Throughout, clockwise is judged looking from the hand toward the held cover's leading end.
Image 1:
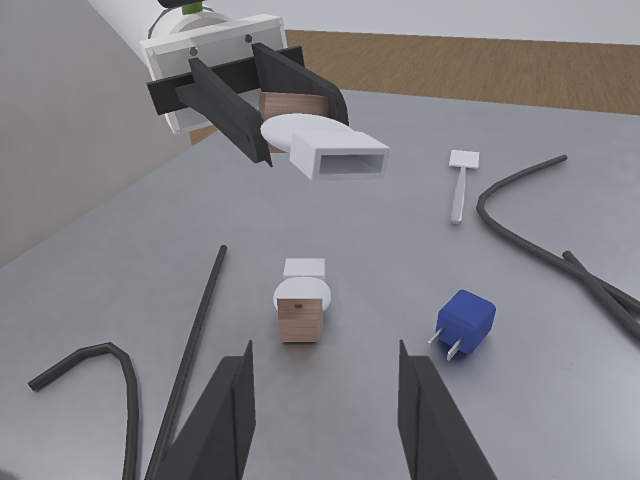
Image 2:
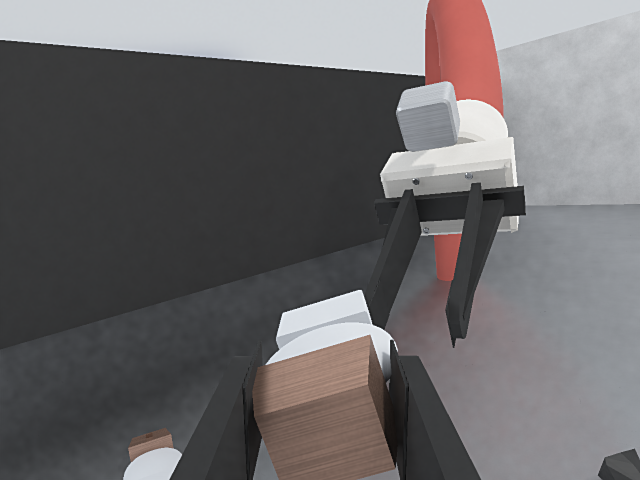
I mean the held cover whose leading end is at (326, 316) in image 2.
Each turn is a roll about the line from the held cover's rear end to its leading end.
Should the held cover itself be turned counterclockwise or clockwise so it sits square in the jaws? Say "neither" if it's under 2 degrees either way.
clockwise
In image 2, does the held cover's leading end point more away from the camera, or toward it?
away
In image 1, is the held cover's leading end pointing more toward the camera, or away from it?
toward
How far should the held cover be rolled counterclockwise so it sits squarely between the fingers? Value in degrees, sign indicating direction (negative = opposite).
-17
